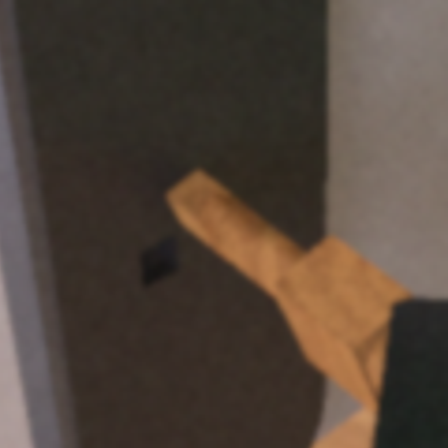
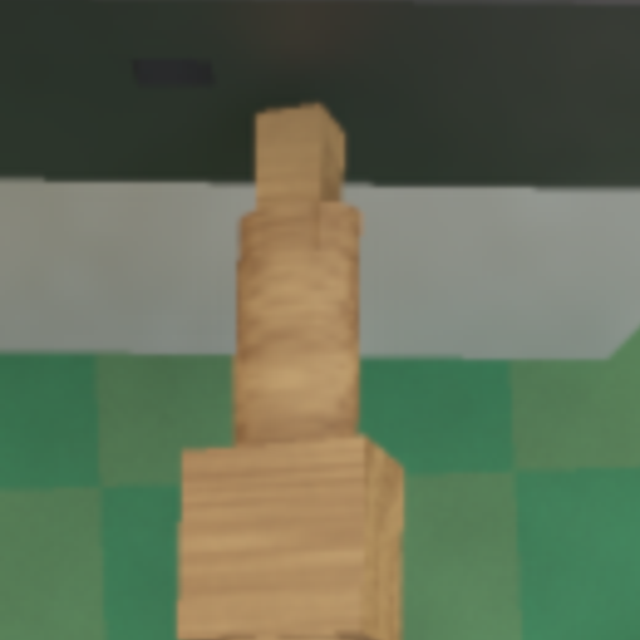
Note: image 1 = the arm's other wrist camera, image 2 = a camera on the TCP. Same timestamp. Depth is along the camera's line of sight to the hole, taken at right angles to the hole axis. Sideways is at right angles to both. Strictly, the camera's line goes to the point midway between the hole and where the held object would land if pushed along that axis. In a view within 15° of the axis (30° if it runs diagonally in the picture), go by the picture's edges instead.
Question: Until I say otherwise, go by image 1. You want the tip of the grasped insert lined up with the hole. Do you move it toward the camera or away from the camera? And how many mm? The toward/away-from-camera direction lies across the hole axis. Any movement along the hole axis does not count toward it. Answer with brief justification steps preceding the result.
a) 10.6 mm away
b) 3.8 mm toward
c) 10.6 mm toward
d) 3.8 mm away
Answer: Image 1: tip at x=189, y=195, hole at x=159, y=261
Image 2: tip at x=301, y=121, hole at x=173, y=73
Let g be the gap along the axis, d the offset away from image 1's camera, and s the offset downward in image 1
s ≈ -7.2 mm
In image 1 it looks -1.1 mm out along the axis: 0.76 g + 0.65 d + 0.02 s = -1.1
In image 2 it looks 7.8 mm across the axis (right is positive): -0.69 d - 0.72 s = 7.8
Solving: g = 2.0 mm, d = -3.8 mm
So: d
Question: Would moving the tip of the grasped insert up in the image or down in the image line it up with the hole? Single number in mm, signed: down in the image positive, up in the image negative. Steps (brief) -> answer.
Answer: Tip at x=189, y=195, hole at x=159, y=261
Gap along the axis ≈ 2.0 mm
Pushed straight in, it lands at x=175, y=187
Its miss has a component of 71.3 px up in the image
Scale that way ≈ 9.88 px/mm
Offset = 71.3 / 9.88 = 7.2 mm
So: 7.2
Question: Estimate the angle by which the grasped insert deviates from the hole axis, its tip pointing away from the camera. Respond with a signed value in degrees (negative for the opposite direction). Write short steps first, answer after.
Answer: If it were straight, the grasped insert would be seen about 49° from end-on
It's seen about 44° from end-on
Its tail end leans 49 - 44 = 5° toward the camera, so its tip points away from the camera
So: 5
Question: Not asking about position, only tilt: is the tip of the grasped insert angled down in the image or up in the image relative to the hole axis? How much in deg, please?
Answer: Up, 6°
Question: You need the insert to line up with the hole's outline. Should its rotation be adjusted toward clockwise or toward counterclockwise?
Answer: It should be adjusted toward clockwise.
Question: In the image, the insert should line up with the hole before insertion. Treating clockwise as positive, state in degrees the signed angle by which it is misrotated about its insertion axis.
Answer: -21°
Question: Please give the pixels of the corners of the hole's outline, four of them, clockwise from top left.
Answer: x=139, y=252, x=176, y=233, x=179, y=270, x=143, y=289
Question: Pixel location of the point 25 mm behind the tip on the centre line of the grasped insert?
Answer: x=345, y=318
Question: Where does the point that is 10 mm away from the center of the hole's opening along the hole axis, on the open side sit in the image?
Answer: x=226, y=302
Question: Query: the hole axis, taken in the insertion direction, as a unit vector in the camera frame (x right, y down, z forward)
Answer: [-0.78, -0.41, 0.48]
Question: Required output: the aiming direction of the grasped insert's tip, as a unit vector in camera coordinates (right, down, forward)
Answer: [-0.68, -0.47, 0.56]
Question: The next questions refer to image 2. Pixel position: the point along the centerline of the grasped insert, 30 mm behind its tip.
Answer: x=291, y=604
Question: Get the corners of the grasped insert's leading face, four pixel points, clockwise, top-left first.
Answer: x=257, y=112, x=321, y=102, x=343, y=131, x=281, y=140
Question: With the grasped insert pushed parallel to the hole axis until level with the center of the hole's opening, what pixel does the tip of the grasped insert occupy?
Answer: x=301, y=89
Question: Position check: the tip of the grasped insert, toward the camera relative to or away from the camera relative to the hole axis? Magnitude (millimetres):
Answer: Away, 2.5 mm
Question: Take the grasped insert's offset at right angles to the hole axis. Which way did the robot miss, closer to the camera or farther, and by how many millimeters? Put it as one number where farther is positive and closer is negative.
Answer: +2.5 mm
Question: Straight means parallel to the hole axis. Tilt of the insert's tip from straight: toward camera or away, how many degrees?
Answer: Away, 8°
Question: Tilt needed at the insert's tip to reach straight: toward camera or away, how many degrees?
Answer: Toward, 8°
